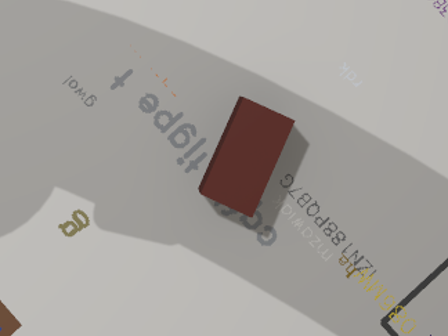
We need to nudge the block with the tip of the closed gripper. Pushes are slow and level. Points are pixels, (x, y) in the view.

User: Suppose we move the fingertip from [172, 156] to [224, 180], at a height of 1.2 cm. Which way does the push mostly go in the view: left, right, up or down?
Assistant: right

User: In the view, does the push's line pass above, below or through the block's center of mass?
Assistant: Below it

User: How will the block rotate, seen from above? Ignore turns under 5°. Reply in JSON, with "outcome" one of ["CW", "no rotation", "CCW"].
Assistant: {"outcome": "CCW"}
